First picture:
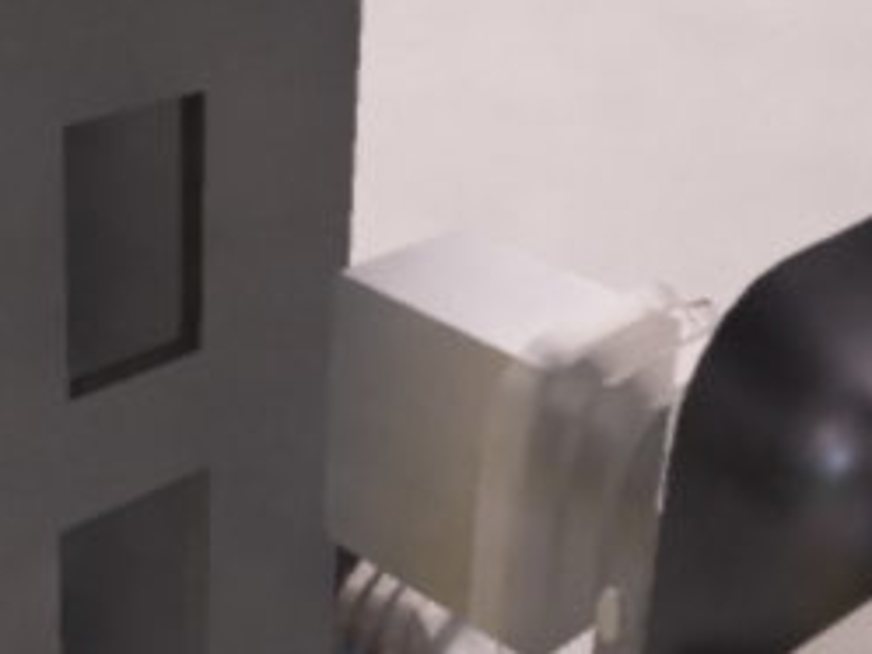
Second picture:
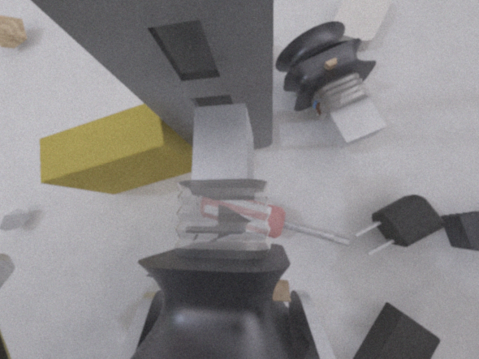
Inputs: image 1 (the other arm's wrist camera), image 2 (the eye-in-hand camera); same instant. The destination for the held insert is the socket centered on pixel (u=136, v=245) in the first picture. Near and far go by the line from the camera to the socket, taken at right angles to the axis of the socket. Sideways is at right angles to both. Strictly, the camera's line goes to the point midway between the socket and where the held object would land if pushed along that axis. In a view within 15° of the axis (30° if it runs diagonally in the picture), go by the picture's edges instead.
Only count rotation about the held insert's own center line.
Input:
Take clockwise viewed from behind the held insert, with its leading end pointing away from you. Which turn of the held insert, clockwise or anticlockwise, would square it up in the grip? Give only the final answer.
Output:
Clockwise
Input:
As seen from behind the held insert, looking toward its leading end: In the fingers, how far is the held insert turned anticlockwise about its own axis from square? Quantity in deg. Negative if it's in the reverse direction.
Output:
11
